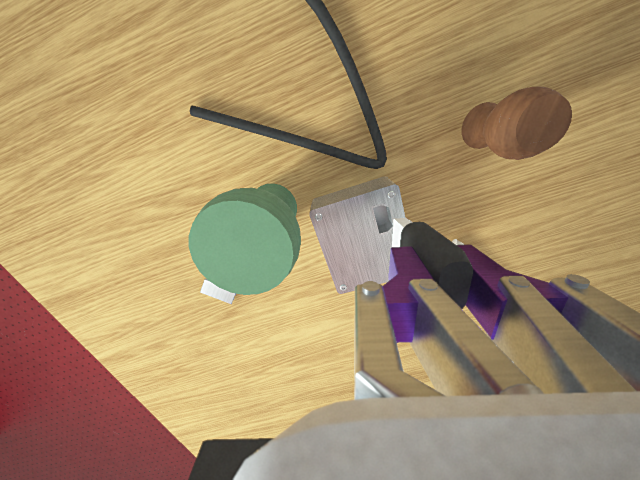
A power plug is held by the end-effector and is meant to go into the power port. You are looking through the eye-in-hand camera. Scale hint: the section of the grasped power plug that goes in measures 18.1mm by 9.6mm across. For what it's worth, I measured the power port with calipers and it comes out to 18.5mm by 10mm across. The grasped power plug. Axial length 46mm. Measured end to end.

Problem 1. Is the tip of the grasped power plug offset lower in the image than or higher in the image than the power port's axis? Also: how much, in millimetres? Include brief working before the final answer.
Tip at (402, 236), power port at (383, 218)
Gap along the axis ≈ 44.0 mm
Pushed straight in, it lands at (384, 209)
Its miss has a component of 9.2 px up in the image
Scale that way ≈ 1.51 px/mm
Offset = 9.2 / 1.51 = 6.1 mm
=> 6.1 mm higher
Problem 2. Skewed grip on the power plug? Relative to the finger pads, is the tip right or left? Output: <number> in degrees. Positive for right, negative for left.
-4
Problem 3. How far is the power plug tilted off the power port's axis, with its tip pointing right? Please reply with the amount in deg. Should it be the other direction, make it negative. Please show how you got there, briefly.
Tip at (402, 236)
30 mm back along its center line: (430, 265)
If it were straight, that would be at (423, 266)
The difference has a component of 7.2 px right
At about 2.72 px/mm, that's 7.2 / 2.72 = 2.6 mm
Its back end leans asin(2.6 / 30) = 5° that way, so its tip points left
=> -5
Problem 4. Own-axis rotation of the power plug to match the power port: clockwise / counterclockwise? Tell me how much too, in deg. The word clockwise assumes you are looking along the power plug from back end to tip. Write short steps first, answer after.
Across its tip, its midline runs from (392, 236) to (412, 235)
Matched to the power port, that would run from (392, 239) to (412, 232)
So it's rolled about 16° clockwise
=> 16° counterclockwise
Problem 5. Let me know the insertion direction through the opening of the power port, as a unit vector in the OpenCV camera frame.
[0.01, -0.41, 0.91]
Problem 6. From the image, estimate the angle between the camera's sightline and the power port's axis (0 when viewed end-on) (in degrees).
22
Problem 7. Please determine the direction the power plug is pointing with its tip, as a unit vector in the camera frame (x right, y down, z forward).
[-0.07, -0.39, 0.92]
